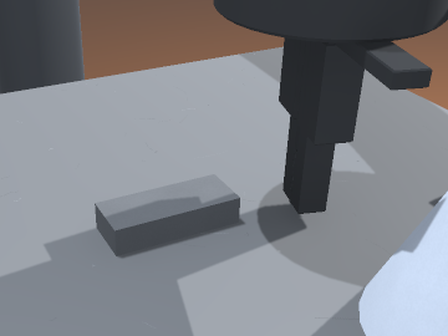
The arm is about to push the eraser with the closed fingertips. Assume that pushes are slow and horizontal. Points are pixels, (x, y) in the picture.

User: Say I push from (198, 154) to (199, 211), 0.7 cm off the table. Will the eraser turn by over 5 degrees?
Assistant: Yes
